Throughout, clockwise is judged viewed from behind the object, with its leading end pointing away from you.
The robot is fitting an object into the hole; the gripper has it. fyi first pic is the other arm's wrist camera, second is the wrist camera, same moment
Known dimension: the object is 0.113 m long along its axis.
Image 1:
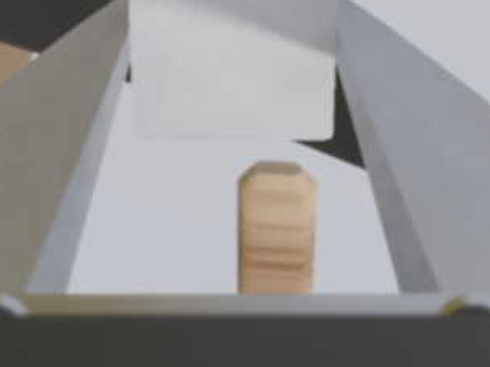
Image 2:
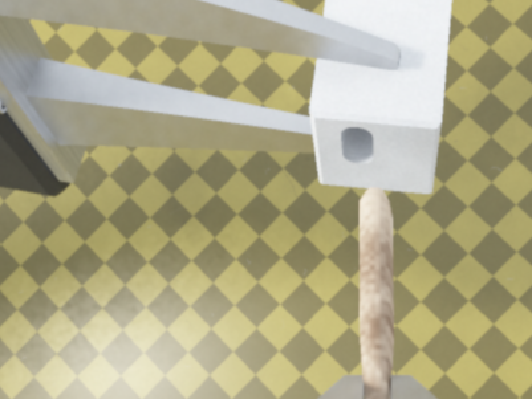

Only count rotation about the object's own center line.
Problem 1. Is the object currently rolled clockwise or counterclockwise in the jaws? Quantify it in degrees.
6° counterclockwise
